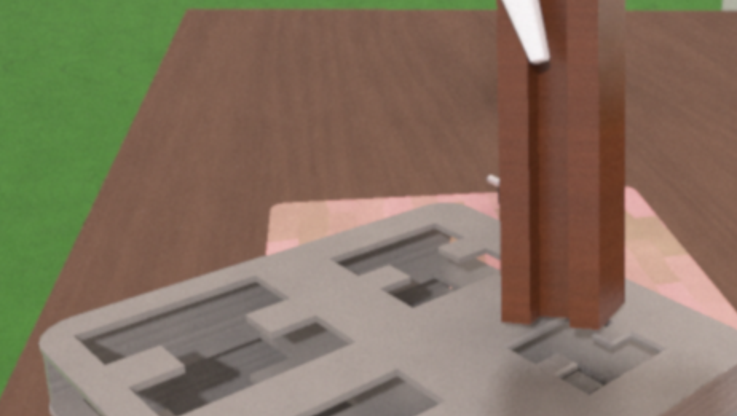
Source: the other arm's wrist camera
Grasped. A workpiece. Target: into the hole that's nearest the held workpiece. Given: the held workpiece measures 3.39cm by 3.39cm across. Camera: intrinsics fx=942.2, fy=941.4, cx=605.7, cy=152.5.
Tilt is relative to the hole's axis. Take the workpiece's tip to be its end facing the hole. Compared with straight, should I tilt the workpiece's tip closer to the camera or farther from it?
Farther from the camera.
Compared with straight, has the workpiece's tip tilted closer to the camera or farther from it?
Closer to the camera.
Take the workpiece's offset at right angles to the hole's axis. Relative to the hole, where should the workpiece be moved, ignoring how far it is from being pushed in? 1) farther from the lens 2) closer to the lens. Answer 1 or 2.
2
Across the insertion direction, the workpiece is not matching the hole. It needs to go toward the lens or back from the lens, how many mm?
Toward the lens, 6.8 mm.
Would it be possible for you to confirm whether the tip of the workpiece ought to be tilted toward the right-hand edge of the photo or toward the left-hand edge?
It ought to be tilted toward the left-hand edge.
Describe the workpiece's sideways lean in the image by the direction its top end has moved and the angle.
Left, 4°
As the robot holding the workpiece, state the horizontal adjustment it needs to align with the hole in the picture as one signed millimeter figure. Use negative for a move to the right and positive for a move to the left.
-7.5 mm
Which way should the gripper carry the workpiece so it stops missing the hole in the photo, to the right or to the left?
It should carry it to the right.
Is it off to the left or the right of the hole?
left
